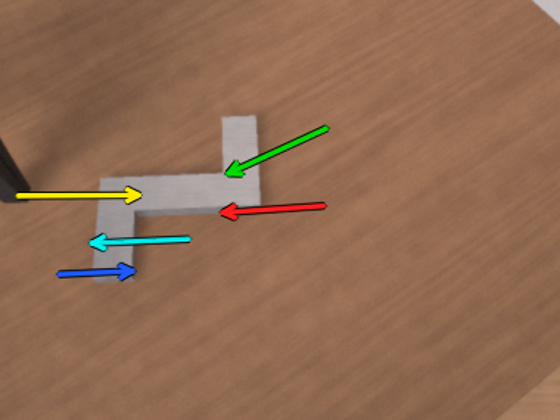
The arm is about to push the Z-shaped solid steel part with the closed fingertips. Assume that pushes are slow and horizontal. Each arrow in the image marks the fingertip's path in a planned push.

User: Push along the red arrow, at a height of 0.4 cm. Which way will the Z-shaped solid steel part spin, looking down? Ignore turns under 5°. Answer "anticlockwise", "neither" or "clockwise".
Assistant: clockwise

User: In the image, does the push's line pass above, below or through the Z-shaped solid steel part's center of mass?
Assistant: Below it

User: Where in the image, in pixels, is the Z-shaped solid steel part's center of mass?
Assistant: (180, 194)

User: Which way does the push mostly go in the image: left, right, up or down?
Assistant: left
